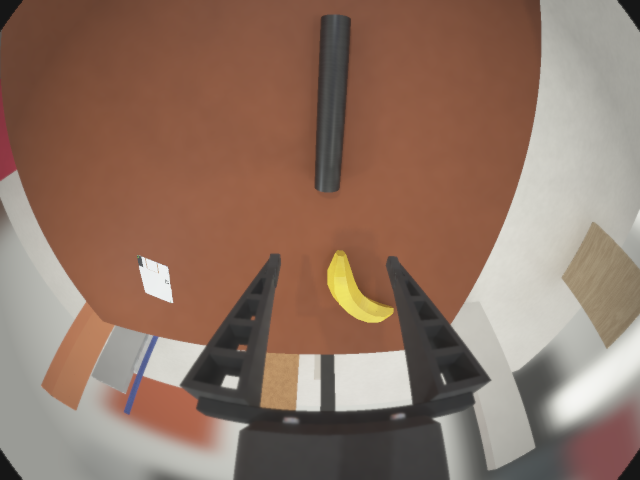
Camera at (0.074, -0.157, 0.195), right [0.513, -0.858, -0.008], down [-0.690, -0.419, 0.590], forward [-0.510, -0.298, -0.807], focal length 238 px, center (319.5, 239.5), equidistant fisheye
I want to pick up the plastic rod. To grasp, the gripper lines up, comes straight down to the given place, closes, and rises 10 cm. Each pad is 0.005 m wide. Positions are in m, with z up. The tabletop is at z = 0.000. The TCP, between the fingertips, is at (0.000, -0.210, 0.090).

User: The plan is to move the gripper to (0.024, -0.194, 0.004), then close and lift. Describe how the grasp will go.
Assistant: It's held firmly, and lifts cleanly.
